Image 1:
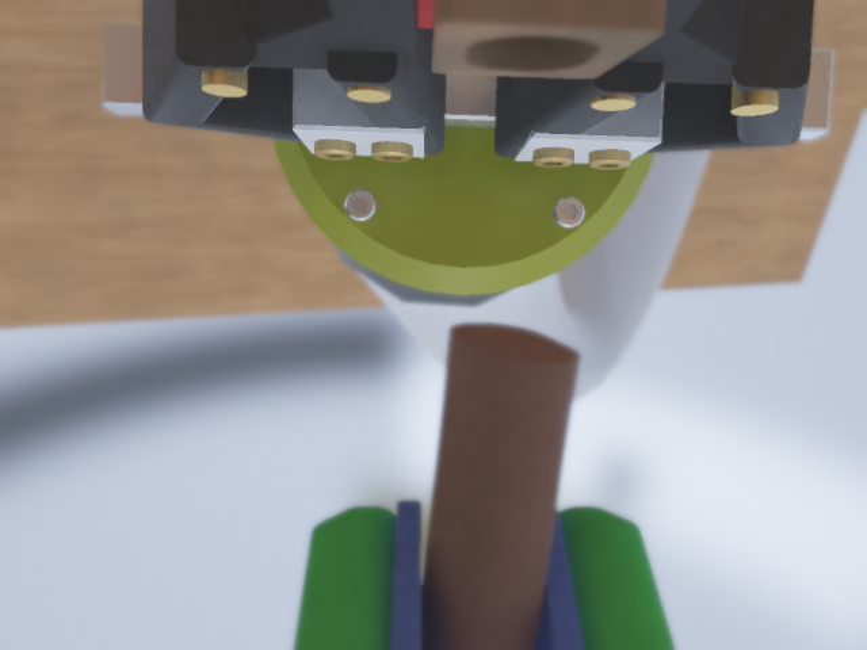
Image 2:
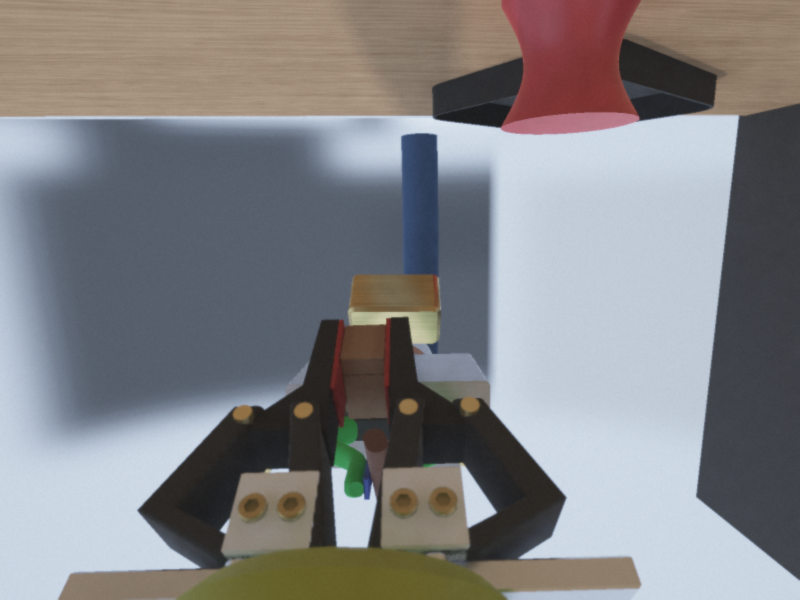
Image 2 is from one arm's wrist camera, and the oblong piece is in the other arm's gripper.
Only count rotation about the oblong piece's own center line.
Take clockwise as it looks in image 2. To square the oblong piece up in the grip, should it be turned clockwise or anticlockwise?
clockwise

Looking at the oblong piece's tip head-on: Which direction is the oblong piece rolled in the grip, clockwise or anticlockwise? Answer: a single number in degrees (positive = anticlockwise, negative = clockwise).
22
